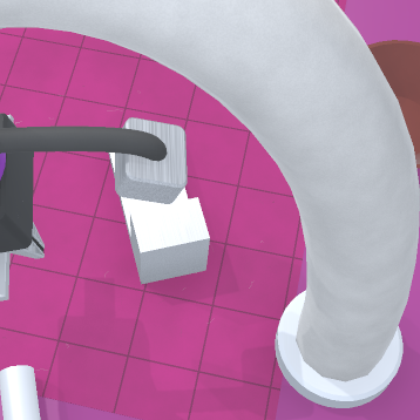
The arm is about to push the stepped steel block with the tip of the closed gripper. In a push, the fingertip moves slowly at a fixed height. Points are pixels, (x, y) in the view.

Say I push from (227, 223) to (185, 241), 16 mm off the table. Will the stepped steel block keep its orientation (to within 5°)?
No
